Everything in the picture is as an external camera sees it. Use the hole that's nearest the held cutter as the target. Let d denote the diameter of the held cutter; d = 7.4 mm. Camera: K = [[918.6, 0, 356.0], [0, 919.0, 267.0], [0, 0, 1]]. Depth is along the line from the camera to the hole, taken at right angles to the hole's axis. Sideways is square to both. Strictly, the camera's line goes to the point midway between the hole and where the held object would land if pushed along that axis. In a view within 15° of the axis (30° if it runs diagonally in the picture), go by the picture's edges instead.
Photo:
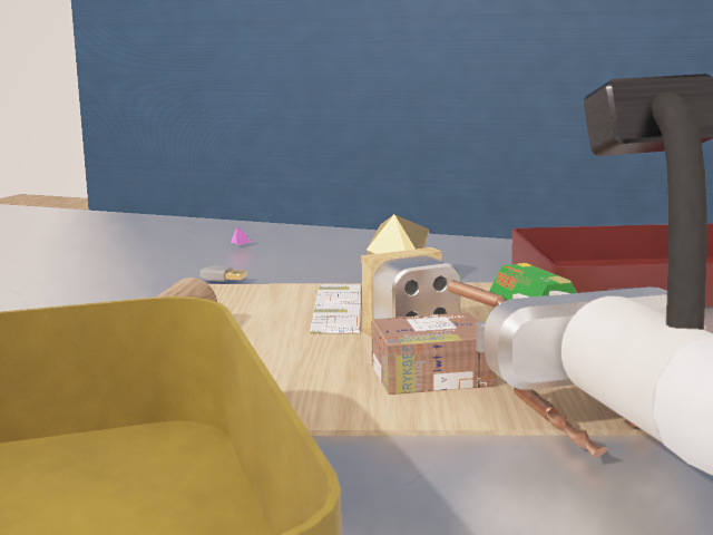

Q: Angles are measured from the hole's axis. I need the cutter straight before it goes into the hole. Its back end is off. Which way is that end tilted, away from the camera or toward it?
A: Away from the camera.

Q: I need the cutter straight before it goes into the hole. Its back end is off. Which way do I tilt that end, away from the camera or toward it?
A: Toward the camera.

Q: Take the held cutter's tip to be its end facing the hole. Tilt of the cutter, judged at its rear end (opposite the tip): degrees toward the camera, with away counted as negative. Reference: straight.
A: -19°

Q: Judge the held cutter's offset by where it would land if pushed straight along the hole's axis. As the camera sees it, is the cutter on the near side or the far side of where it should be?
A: the near side

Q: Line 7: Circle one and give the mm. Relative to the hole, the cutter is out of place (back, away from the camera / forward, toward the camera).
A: Forward, toward the camera, 4.8 mm

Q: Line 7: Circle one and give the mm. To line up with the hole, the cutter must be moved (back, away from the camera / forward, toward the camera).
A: Back, away from the camera, 4.8 mm

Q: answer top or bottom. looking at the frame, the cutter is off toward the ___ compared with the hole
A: top
